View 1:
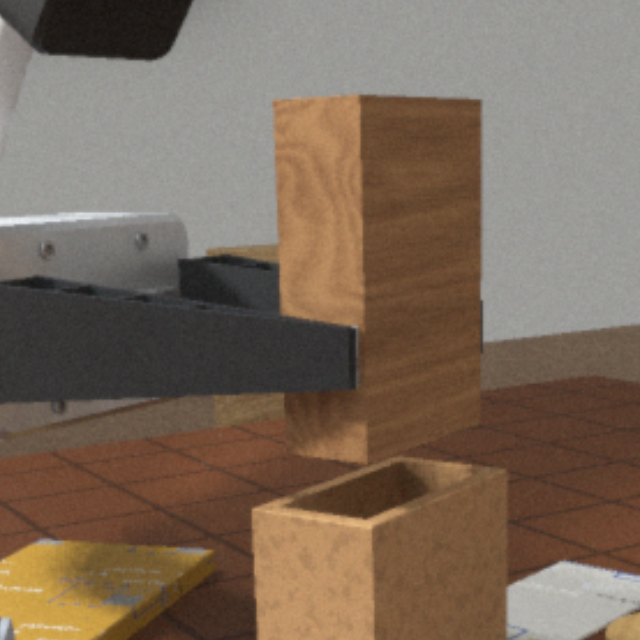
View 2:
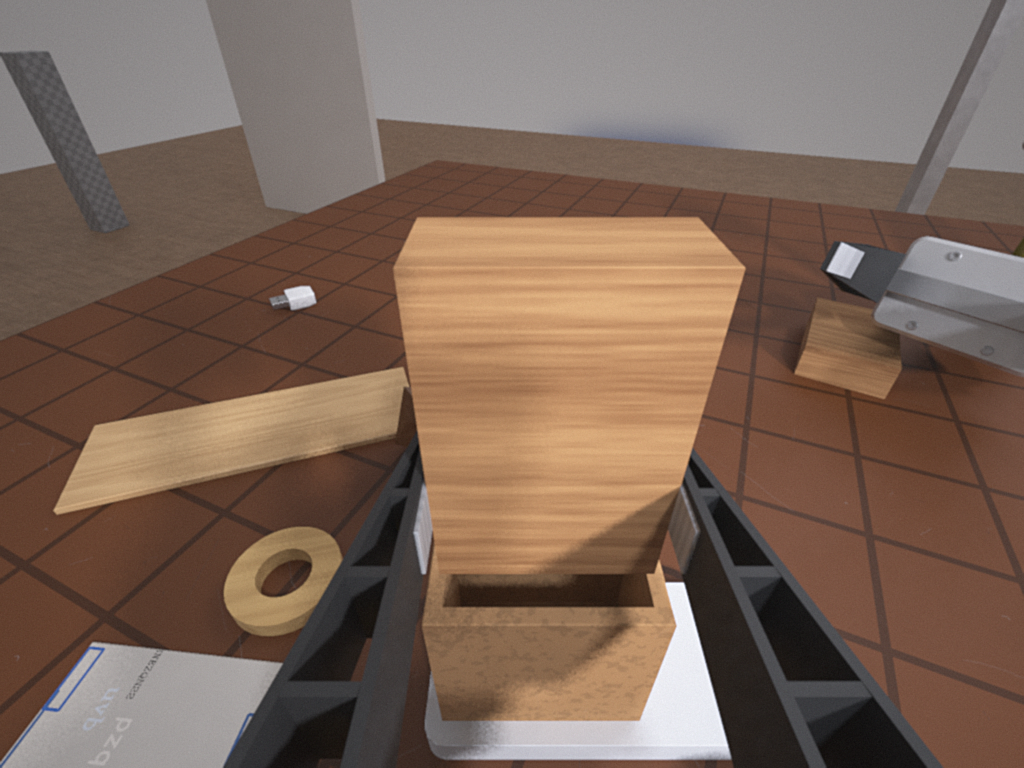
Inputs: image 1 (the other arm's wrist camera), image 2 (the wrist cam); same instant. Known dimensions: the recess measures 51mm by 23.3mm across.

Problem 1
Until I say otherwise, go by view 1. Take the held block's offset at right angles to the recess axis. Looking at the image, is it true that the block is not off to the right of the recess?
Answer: No
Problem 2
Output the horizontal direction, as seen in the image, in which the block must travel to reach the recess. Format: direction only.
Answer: left
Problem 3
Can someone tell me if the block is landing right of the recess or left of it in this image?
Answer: It's landing right of it.
